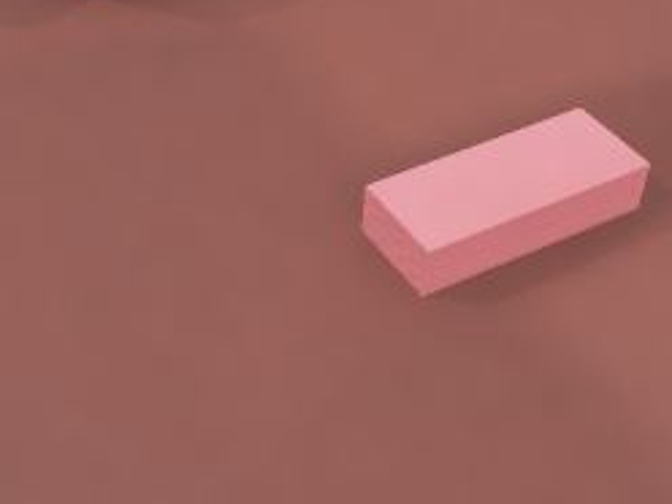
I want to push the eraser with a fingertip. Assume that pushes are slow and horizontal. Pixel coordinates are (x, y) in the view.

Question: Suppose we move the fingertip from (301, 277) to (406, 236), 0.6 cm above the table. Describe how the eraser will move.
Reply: It slides along with almost no turn.
